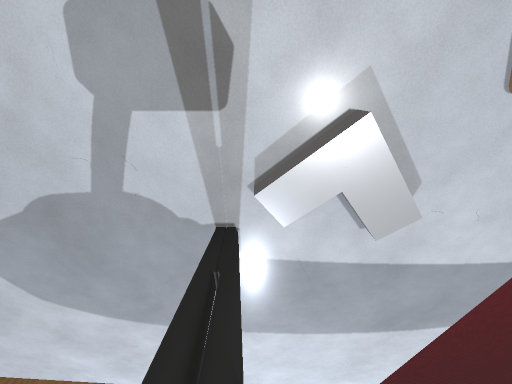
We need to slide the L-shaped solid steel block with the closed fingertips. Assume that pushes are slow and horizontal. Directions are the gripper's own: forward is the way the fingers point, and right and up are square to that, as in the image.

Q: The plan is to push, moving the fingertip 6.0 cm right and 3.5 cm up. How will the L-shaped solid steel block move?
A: It slides along with almost no turn.
